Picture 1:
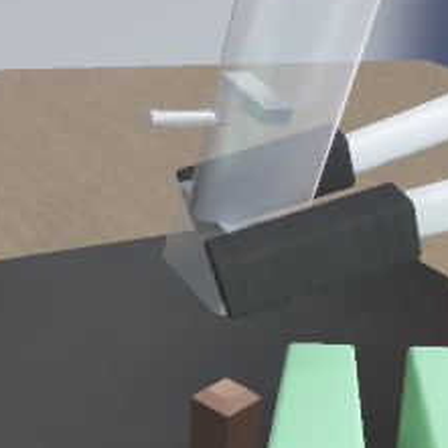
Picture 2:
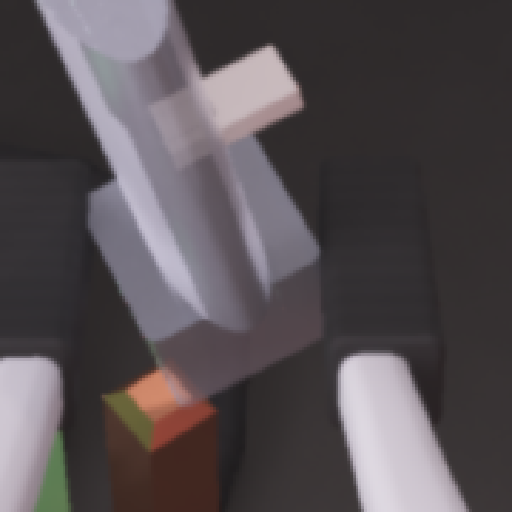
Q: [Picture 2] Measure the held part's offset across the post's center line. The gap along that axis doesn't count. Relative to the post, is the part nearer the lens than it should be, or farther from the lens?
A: Nearer

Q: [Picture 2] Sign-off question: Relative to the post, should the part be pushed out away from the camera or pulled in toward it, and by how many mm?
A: Out away from the camera, 1 mm

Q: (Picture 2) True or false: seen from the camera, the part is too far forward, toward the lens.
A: True

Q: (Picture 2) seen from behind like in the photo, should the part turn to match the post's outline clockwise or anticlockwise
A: anticlockwise

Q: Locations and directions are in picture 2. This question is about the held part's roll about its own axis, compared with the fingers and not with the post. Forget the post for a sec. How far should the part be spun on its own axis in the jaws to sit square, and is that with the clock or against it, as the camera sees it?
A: 25 degrees with the clock

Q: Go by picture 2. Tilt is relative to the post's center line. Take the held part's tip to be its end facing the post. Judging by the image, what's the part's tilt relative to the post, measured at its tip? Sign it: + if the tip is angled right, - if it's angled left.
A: 11°

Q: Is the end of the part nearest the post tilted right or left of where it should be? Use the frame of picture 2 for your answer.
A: right

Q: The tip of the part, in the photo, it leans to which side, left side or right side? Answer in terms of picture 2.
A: right

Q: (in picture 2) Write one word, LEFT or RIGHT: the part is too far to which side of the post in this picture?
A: RIGHT

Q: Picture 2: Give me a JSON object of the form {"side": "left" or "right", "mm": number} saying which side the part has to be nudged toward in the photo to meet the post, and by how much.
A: {"side": "left", "mm": 6}

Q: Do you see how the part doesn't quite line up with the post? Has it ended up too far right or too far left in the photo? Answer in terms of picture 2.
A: It's ended up too far right.

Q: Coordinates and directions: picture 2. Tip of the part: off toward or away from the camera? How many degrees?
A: Away, 8°

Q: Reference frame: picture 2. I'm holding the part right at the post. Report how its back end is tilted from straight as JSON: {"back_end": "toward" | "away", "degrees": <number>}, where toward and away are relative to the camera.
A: {"back_end": "toward", "degrees": 8}
